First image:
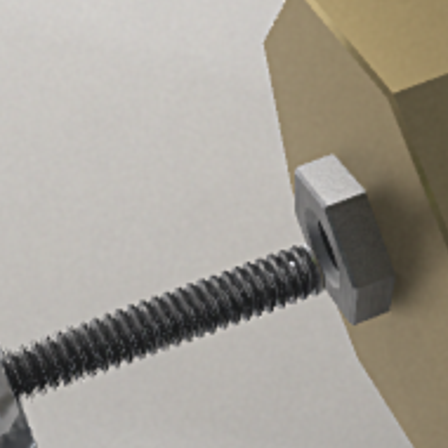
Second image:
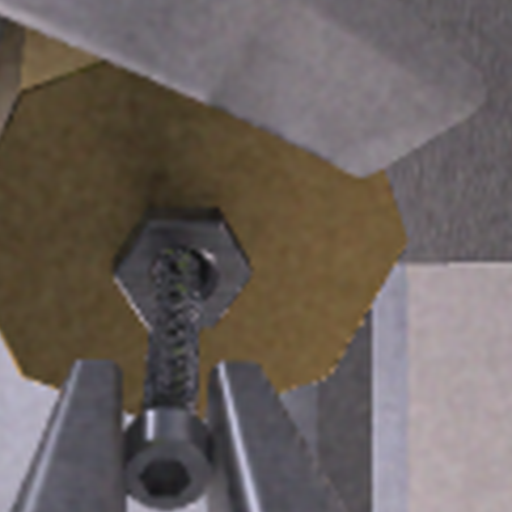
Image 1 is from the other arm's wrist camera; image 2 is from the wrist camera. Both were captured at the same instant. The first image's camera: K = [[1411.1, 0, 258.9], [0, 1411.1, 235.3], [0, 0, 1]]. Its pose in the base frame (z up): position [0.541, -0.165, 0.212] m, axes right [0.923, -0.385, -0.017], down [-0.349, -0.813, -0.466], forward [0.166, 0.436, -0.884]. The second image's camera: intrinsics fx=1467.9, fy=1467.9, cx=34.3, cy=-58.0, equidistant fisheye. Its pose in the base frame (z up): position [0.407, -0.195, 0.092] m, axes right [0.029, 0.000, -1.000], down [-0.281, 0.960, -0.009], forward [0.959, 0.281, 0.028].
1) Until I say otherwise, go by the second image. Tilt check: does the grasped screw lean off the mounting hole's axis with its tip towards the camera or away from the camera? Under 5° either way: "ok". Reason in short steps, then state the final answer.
If it were straight, the grasped screw would be seen about 29° from end-on
It's seen about 28° from end-on
Its rear end leans 29 - 28 = 1° towards the camera, so its tip points away from the camera
Final answer: ok

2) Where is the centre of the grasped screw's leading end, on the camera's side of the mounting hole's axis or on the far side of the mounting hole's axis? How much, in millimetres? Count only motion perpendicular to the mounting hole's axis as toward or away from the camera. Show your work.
The second image: tip at x=178, y=269, mounting hole at x=183, y=276
The first image: tip at x=314, y=267, mounting hole at x=322, y=248
Let g be the gap along the axis, d the offset away from the second image's camera, and s the offset to the right in the second image
s ≈ -0.5 mm
In the second image it looks -1.0 mm out along the axis: 0.49 g + 0.87 d = -1.0
In the first image it looks 1.5 mm out along the axis: 0.98 g + 0.11 d + 0.17 s = 1.5
Solving: g = 1.9 mm, d = -2.2 mm
Final answer: camera's side, 2.2 mm

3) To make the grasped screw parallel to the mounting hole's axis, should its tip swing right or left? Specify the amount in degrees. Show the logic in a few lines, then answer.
Tip at x=178, y=269
30 mm back along its center line: x=170, y=397
If it were straight, that would be at x=193, y=402
The difference has a component of 22.7 px left
At about 9.27 px/mm, that's 22.7 / 9.27 = 2.4 mm
Its rear end leans asin(2.4 / 30) = 5° that way, so its tip points right
Final answer: left, 5°
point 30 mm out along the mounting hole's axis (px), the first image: x=56, y=349
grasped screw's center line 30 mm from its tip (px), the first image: x=43, y=365
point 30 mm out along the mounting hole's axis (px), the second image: x=199, y=408
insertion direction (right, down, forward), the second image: [0.03, -0.28, 0.96]
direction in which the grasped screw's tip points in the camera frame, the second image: [0.11, -0.26, 0.96]
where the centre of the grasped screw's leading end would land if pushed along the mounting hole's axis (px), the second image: x=177, y=262
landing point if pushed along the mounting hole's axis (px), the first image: x=330, y=261
